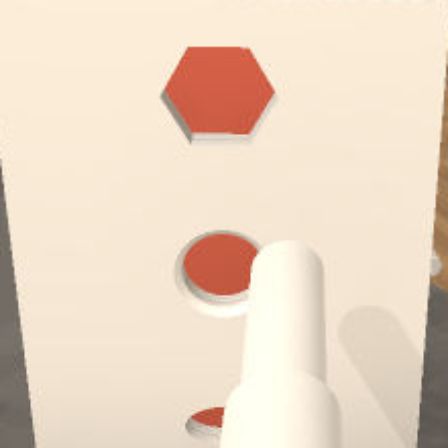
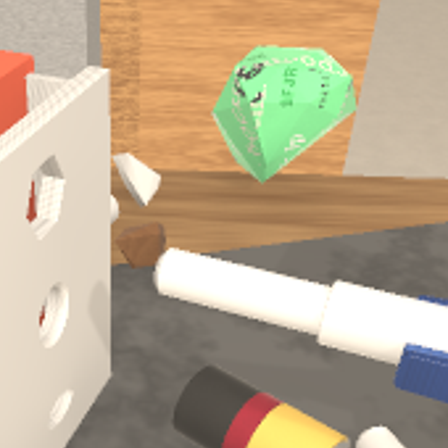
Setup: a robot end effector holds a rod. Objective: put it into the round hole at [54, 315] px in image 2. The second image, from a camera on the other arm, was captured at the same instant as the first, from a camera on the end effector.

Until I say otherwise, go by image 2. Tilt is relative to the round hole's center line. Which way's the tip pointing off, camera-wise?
Away from the camera.
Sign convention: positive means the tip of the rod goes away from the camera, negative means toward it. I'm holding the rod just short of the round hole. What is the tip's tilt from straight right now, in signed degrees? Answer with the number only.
2.4
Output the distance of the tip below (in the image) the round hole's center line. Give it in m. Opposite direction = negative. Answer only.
-0.019
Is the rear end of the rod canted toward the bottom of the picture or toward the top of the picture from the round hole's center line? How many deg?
down, 1.4 deg
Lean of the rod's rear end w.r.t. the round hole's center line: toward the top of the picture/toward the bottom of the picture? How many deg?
down, 1.4 deg
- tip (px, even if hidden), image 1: (287, 268)
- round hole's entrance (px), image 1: (223, 274)
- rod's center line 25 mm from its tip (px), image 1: (285, 344)
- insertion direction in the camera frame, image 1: [-0.11, -0.51, 0.85]
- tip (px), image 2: (160, 269)
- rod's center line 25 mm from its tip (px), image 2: (250, 292)
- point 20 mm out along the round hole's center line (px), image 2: (121, 332)
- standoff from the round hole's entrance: 0.027 m
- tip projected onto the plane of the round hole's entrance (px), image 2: (69, 248)
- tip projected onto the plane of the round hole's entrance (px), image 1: (282, 204)
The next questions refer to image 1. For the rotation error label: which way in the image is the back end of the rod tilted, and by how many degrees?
Left, 2.8°
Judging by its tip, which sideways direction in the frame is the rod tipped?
Right
